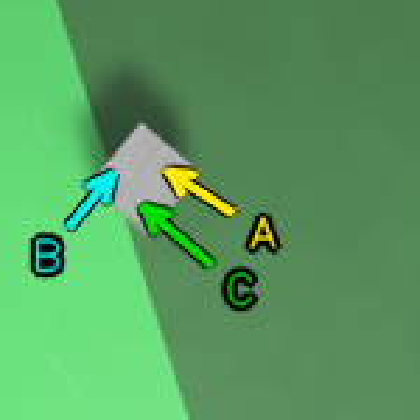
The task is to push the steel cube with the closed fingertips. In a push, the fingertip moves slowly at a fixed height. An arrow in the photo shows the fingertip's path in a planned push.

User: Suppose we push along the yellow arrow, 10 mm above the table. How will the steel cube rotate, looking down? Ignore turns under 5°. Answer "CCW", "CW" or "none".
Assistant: CCW
